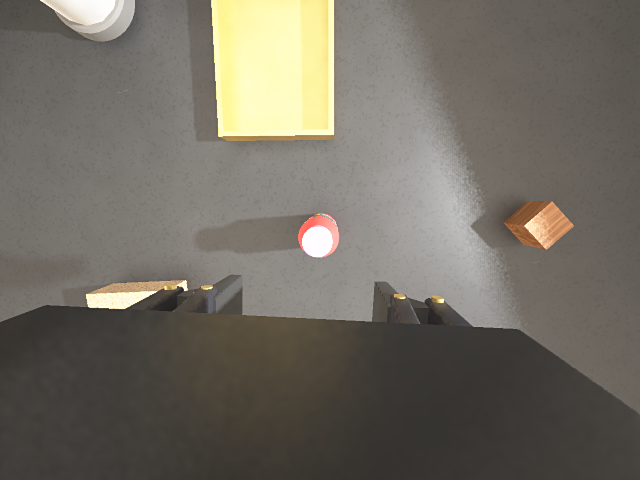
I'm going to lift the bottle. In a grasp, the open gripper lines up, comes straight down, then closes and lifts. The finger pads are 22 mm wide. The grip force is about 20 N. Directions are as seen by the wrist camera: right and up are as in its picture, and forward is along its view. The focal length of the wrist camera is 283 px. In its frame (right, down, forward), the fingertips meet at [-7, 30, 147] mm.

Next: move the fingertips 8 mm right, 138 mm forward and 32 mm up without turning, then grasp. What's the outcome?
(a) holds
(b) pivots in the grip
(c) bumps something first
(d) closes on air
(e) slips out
a

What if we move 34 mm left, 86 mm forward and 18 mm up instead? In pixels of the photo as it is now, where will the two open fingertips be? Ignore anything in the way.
[229, 253] and [312, 257]

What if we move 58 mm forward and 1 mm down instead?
[264, 281] and [358, 285]

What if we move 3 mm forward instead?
[243, 294] and [372, 300]

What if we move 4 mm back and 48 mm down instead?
[240, 391] and [374, 399]
